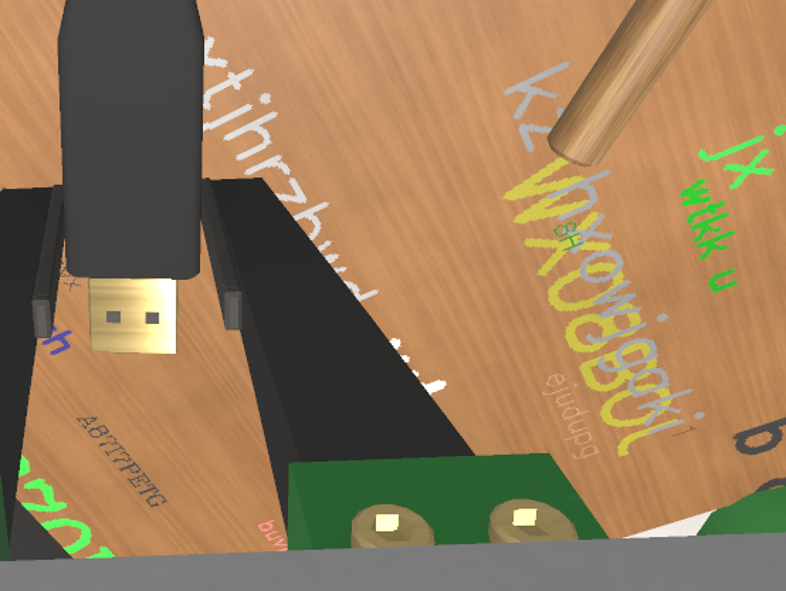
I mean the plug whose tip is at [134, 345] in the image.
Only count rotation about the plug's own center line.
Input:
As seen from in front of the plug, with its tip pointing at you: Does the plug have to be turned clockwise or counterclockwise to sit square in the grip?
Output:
Clockwise
